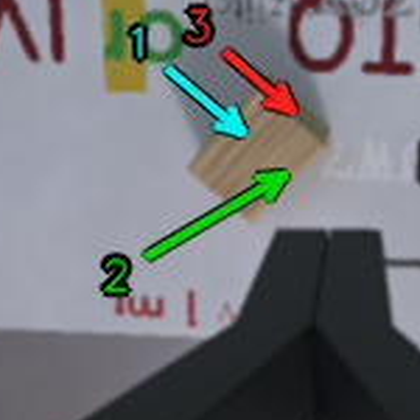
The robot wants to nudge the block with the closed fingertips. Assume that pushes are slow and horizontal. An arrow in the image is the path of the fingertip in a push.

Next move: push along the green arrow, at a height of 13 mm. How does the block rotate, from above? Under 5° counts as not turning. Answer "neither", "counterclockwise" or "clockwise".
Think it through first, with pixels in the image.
The push goes from (148, 255) to (283, 175).
In the image, it goes mostly right.
The center of mass is at (260, 148).
The push's line passes below the center of mass.
Pushing right, below the center of mass, turns it counterclockwise.
Answer: counterclockwise
